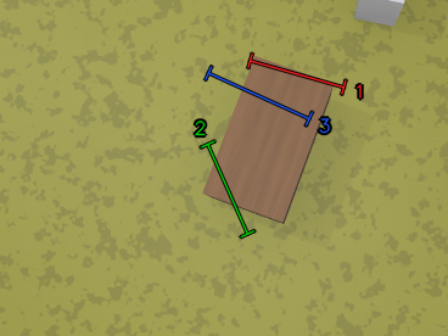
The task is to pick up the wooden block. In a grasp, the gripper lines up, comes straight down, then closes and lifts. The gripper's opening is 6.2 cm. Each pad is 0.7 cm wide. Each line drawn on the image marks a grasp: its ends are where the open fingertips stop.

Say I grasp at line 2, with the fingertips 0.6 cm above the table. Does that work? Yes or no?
No
